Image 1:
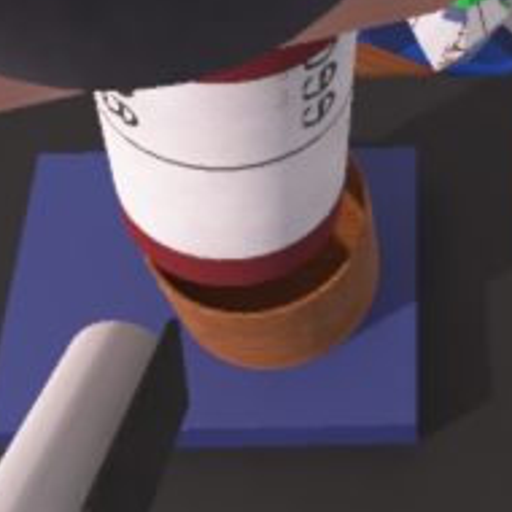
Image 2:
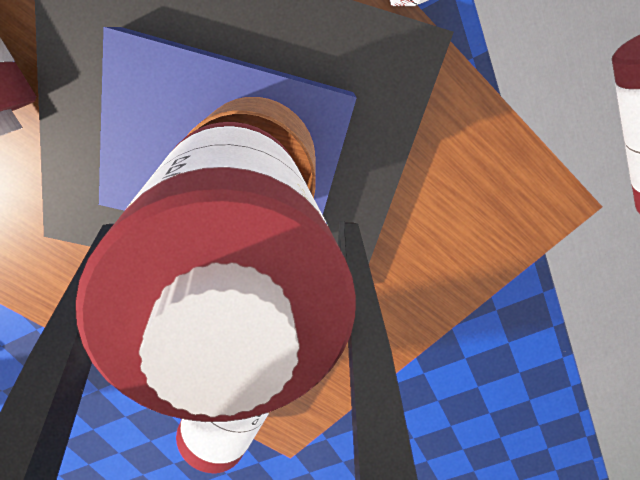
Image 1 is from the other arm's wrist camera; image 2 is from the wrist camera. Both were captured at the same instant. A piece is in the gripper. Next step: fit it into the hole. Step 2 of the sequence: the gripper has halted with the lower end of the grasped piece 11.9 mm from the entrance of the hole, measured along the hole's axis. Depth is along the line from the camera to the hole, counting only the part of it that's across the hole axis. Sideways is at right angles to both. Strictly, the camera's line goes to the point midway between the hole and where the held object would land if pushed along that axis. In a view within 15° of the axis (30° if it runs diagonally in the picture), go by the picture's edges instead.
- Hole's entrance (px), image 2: [245, 183]
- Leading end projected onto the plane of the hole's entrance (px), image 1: [241, 212]
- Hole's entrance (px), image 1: [254, 210]

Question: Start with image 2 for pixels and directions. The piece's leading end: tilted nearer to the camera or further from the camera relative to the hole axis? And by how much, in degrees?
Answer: 7.5 degrees further

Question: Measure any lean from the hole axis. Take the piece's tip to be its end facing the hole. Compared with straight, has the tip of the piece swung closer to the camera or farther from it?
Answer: farther

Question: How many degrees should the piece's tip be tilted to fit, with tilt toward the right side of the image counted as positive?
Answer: 6.2°

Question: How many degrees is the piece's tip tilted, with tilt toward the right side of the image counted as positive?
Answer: -6.2°
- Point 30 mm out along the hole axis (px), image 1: [237, 161]
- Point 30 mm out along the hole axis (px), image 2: [235, 205]
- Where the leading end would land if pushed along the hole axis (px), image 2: [237, 182]
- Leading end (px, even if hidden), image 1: [234, 194]
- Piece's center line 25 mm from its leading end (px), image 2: [232, 206]
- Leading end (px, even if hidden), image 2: [233, 190]
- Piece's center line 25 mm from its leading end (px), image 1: [230, 145]
